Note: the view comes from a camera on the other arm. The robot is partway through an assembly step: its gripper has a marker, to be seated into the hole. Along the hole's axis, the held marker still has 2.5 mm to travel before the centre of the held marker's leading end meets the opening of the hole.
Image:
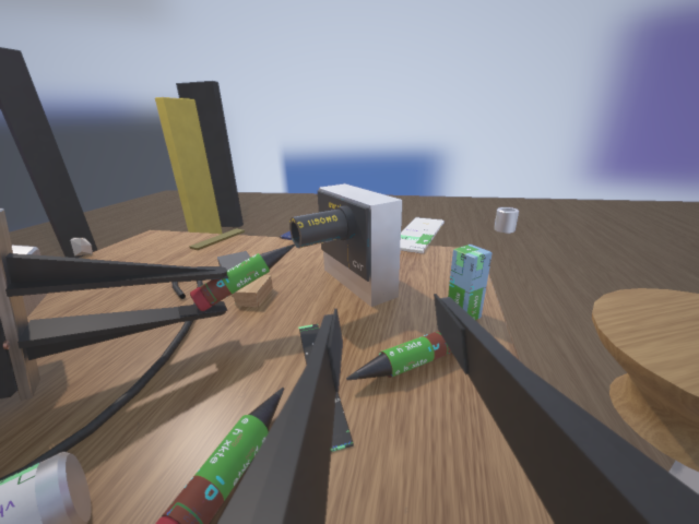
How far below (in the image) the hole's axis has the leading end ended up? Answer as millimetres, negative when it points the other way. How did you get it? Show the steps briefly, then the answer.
Leading end at [294, 244], hole at [295, 233]
Gap along the axis ≈ 2.5 mm
Pushed straight in, it lands at [297, 244]
Its miss has a component of 11.4 px toward the bottom of the picture
Scale that way ≈ 1.19 px/mm
Offset = 11.4 / 1.19 = 9.6 mm
Answer: 9.6
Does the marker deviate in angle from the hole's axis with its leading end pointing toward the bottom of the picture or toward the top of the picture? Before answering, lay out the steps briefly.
Leading end at [294, 244]
50 mm back along its center line: [240, 276]
If it were straight, that would be at [233, 258]
The difference has a component of 19.2 px toward the bottom of the picture
At about 1.27 px/mm, that's 19.2 / 1.27 = 15.1 mm
Its back end leans asin(15.1 / 50) = 18° that way, so its leading end points toward the top of the picture
Answer: up
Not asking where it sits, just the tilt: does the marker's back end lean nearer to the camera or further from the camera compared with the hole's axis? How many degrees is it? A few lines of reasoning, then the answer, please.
If it were straight, the marker would be seen about 72° from end-on
It's seen about 80° from end-on
Its back end leans 80 - 72 = 8° further from the camera, so its leading end points nearer to the camera
Answer: 8 deg further
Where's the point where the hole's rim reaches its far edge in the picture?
[291, 233]
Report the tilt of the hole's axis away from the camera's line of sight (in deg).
71
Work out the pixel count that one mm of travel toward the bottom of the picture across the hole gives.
1.2
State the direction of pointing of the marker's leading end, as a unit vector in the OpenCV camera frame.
[0.80, -0.52, 0.30]
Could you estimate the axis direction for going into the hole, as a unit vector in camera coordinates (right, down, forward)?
[0.86, -0.23, 0.46]
